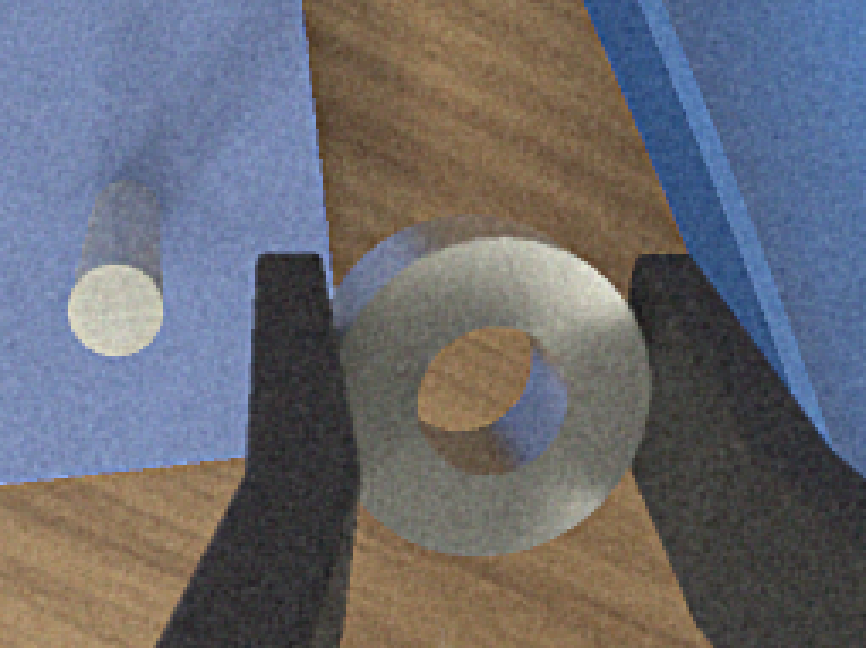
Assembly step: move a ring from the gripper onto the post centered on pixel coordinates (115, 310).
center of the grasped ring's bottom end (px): [463, 363]
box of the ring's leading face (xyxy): [313, 213, 608, 506]
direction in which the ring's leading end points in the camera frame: [0.01, -0.16, 0.99]
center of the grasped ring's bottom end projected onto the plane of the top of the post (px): [459, 358]
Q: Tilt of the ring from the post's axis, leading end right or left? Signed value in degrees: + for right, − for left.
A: 0
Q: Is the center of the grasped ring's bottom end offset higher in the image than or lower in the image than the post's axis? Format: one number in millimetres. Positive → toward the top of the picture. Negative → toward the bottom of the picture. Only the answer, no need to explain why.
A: -4.0
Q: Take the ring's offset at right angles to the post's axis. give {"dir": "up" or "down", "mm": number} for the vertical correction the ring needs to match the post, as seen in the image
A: {"dir": "up", "mm": 4.0}
